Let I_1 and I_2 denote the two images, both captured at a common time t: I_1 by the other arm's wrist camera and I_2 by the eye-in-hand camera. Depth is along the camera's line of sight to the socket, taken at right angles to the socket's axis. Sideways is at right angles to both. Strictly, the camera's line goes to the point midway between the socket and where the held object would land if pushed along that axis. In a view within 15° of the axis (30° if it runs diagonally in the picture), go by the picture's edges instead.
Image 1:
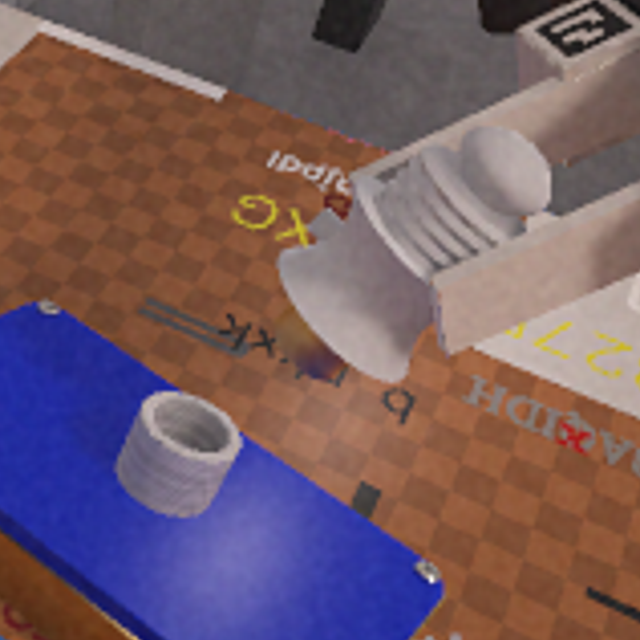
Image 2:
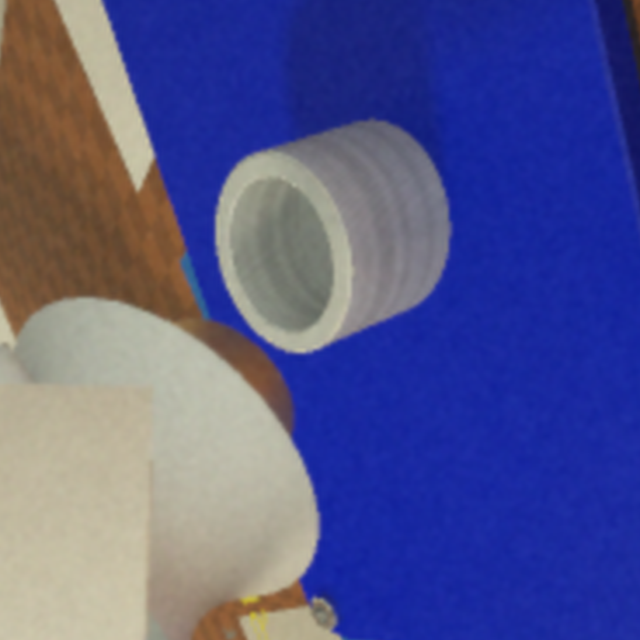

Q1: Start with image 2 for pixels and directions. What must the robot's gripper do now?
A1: Swing the held component's back end 17.9° up in the image and 6.7° away from the camera, pivoting on its leading end. Move the held component 1.05 cm up in the image and 1.18 cm away from the camera. Then slide it straight in.
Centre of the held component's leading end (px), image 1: (301, 349)
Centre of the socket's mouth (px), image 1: (191, 424)
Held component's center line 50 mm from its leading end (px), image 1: (509, 167)
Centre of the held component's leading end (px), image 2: (224, 389)
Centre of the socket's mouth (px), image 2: (277, 257)
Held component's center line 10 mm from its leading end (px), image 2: (165, 452)
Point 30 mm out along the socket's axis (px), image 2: (59, 338)
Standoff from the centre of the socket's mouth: 2.16 cm
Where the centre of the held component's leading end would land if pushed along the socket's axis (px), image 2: (377, 322)
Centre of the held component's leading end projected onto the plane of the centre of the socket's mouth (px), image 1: (257, 431)
